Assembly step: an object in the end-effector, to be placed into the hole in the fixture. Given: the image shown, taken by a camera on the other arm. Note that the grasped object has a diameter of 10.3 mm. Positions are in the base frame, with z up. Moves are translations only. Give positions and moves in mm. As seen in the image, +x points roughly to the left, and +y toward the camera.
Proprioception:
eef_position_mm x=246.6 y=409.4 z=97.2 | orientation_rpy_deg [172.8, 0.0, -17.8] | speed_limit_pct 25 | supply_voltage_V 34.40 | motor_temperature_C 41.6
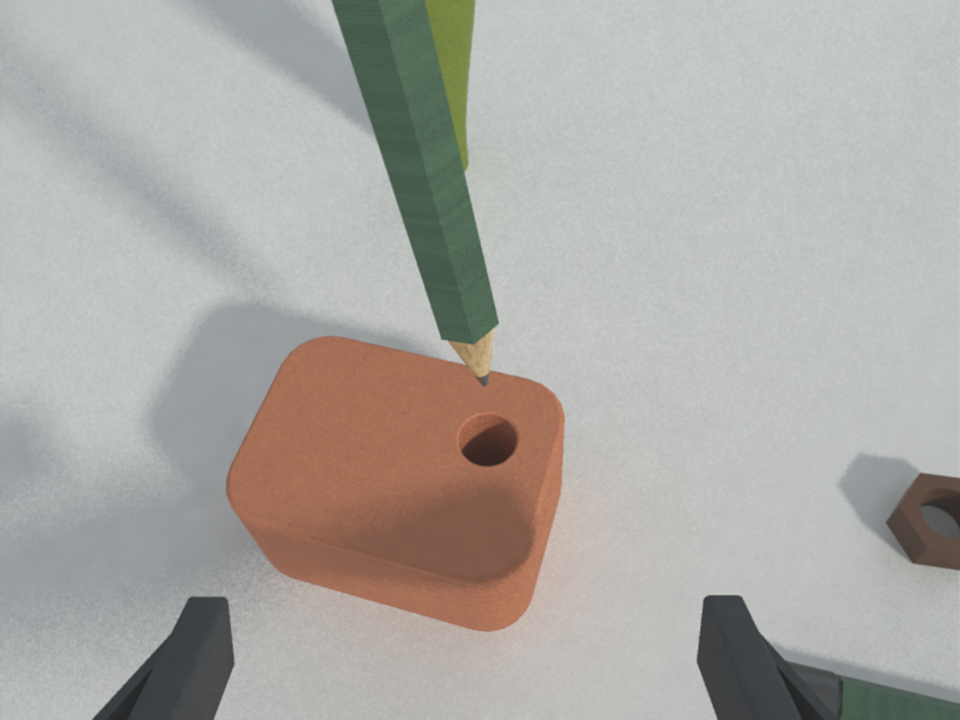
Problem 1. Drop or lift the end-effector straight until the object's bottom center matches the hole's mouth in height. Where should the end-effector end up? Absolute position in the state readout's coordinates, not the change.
x=246.6 y=409.4 z=79.1
